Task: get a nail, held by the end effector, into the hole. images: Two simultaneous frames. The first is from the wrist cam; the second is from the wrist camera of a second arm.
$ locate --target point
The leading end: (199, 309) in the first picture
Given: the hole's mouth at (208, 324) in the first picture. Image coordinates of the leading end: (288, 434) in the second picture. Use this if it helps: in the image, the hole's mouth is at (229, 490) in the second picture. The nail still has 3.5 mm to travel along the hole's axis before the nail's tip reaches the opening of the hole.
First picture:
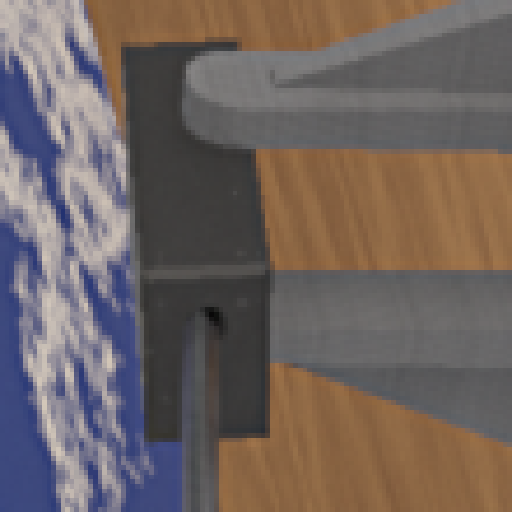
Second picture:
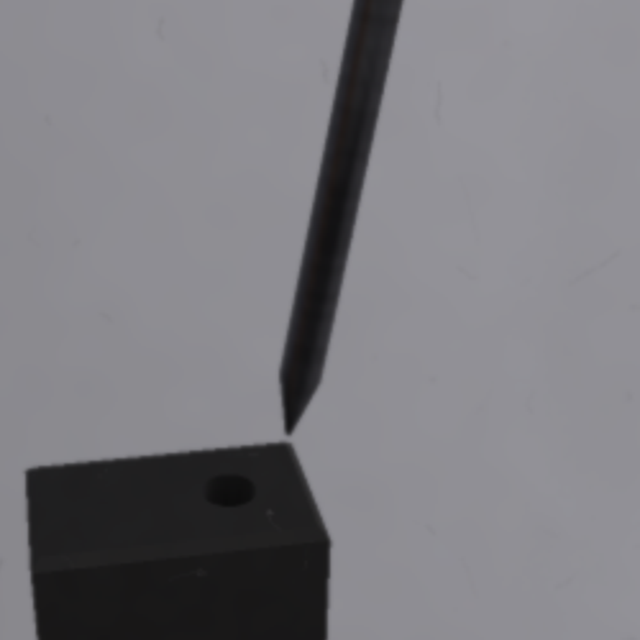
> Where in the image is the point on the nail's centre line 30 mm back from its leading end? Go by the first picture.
(200, 484)
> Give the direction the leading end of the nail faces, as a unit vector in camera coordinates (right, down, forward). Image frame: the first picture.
[0.00, -0.61, 0.79]
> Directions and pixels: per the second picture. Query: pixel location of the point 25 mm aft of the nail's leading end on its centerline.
(361, 81)
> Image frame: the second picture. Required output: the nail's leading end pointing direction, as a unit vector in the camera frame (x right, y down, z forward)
[-0.15, 0.91, 0.37]
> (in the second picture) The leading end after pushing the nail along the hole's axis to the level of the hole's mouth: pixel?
(287, 476)
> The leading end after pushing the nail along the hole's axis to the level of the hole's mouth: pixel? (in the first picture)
(196, 285)
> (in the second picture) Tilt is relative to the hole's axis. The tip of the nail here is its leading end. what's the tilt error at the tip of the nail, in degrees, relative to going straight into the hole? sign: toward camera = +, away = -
+6°
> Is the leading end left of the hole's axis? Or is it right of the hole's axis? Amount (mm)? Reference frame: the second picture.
Right, 4.1 mm
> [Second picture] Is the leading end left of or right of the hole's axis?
Right
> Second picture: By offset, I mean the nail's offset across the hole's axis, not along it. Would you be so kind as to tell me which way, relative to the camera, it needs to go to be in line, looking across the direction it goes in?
Toward the camera
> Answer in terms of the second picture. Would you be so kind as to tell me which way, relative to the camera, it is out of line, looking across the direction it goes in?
Away from the camera
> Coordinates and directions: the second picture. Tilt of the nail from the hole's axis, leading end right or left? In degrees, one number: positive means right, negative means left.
-10
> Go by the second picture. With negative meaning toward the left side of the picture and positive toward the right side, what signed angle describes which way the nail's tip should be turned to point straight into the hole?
+10°
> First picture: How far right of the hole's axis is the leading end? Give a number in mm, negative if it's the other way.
-0.6
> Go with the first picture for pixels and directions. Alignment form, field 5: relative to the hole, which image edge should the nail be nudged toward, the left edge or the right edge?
Right edge
